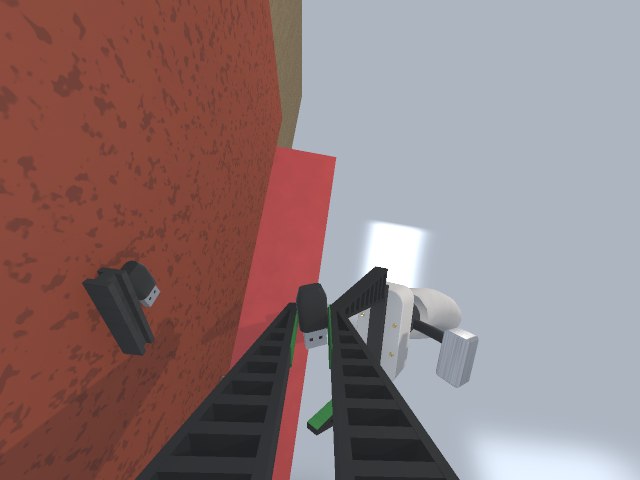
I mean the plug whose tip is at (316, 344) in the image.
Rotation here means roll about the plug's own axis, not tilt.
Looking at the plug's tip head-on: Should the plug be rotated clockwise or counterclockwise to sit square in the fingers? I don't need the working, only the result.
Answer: counterclockwise

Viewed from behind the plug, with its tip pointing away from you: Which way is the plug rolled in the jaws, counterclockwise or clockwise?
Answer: counterclockwise
